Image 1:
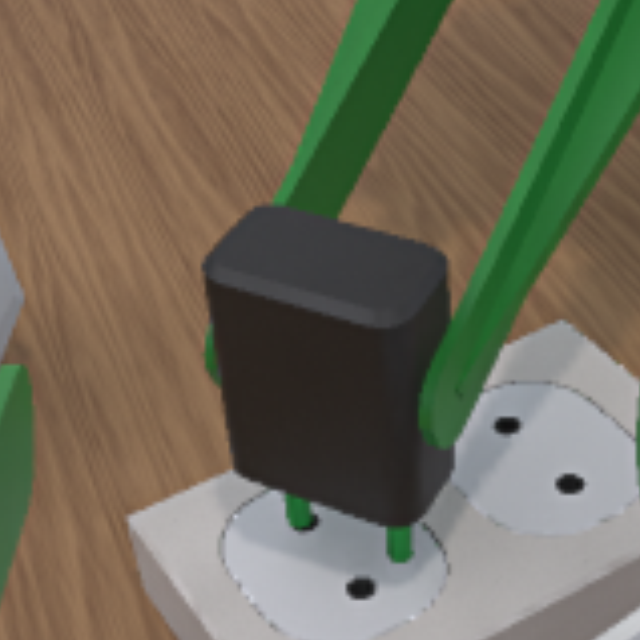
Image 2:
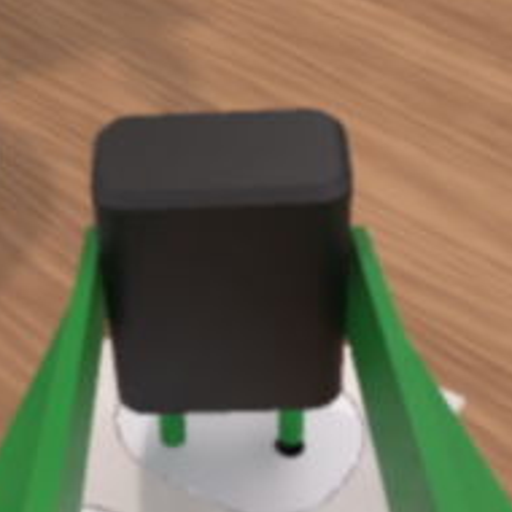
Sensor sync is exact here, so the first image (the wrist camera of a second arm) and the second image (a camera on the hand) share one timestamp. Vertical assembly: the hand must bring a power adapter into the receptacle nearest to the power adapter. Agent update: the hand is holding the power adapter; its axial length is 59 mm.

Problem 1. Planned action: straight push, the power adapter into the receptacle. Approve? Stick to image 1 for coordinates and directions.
Not yet. Swing the power adapter's top 3° away from the camera, pivoting on its lower end. Twist it 32° clockwise, as seen from its top. Move the power adapter 3.2 mm left and 2.6 mm towards the camera. Then slide it straight in.
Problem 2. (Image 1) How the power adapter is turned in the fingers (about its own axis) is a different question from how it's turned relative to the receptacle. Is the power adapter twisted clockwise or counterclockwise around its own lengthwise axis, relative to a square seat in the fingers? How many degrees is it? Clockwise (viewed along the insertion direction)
0°
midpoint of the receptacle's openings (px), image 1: (332, 554)
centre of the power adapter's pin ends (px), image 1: (349, 537)
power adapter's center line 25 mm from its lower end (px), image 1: (339, 428)
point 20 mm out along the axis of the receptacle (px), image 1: (319, 464)
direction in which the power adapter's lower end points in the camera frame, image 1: [0.09, 0.74, 0.66]
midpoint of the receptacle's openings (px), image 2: (238, 421)
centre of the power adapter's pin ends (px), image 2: (231, 437)
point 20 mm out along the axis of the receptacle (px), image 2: (242, 339)
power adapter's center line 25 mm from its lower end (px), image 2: (227, 329)
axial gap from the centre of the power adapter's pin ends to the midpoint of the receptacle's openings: 0.7 mm
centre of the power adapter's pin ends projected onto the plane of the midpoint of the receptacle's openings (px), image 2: (231, 440)
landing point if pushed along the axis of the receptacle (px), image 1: (350, 540)
